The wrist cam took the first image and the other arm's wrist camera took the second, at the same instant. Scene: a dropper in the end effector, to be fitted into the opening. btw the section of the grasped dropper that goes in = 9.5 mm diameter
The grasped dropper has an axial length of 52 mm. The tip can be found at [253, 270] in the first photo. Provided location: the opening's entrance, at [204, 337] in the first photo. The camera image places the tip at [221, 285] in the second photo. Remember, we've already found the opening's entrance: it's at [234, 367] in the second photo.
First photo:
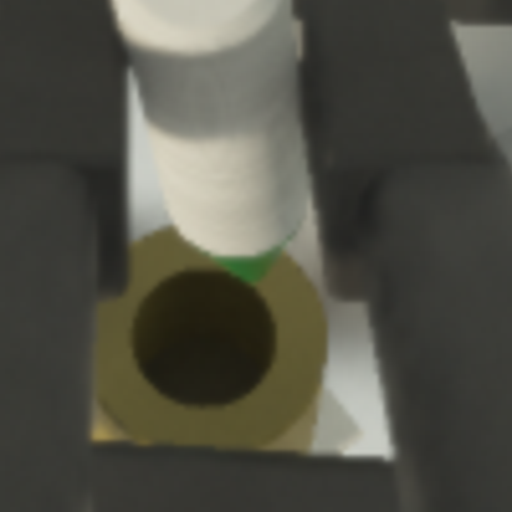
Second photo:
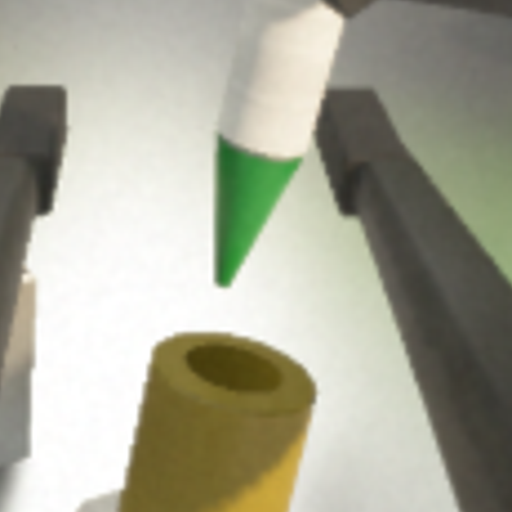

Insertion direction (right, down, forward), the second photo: [-0.20, 0.96, 0.19]
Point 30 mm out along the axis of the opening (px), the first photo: [211, 187]
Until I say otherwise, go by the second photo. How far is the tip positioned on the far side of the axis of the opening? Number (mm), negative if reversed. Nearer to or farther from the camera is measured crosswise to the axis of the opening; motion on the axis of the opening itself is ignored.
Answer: 2.7
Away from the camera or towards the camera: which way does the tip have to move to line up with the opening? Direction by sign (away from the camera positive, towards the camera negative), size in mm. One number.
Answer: -2.7
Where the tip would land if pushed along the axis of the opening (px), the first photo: [250, 305]
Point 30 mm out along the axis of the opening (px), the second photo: [296, 95]
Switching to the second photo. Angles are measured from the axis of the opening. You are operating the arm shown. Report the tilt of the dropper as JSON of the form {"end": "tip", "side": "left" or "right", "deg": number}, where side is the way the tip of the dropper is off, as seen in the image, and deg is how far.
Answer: {"end": "tip", "side": "left", "deg": 2}
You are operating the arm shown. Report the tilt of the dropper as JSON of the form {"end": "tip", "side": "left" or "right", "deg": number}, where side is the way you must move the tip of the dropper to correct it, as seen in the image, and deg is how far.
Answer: {"end": "tip", "side": "right", "deg": 2}
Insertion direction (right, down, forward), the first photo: [0.00, 0.45, 0.89]
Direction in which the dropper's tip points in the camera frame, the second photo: [-0.22, 0.93, 0.28]
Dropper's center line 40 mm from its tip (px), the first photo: [213, 52]
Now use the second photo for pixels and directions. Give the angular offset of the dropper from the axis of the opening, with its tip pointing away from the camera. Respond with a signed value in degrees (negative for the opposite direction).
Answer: 5
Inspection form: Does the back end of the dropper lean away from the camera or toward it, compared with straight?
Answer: The back end leans 5° toward the camera.
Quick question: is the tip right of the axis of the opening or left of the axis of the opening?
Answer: Left
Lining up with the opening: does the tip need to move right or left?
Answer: Right
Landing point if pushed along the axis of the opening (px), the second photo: [207, 349]
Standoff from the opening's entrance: 7.5 mm
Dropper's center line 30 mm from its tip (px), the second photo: [292, 19]
